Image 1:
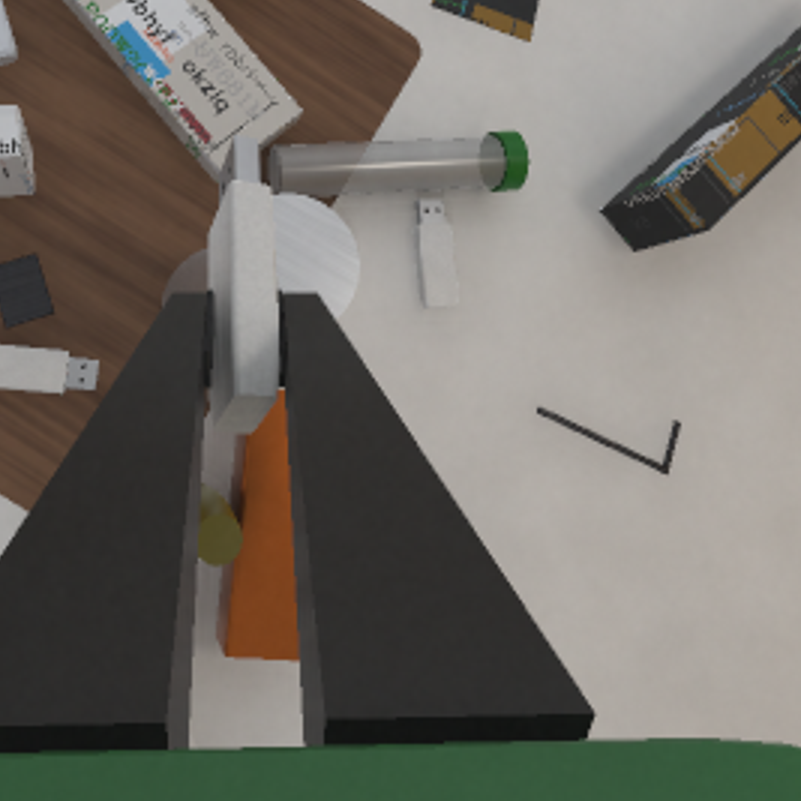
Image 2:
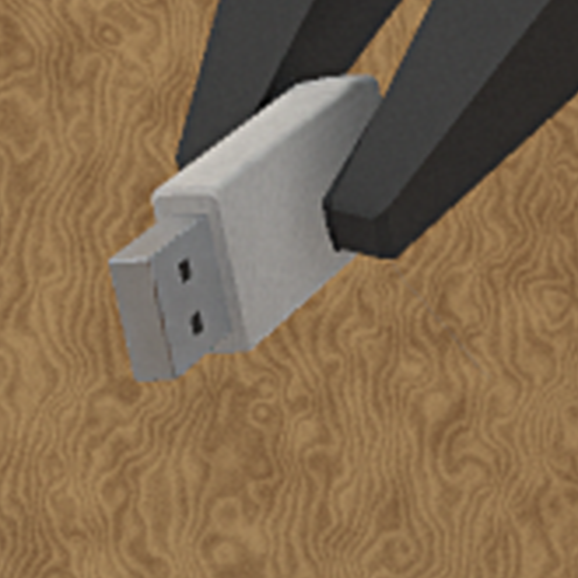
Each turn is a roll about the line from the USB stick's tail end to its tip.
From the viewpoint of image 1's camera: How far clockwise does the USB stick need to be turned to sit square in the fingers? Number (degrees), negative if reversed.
-15

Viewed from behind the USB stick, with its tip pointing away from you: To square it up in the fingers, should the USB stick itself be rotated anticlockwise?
Yes

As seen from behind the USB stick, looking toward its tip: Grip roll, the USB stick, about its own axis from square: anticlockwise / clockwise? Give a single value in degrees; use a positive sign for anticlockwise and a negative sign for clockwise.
-15

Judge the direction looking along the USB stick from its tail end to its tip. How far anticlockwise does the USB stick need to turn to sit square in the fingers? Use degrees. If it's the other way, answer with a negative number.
15
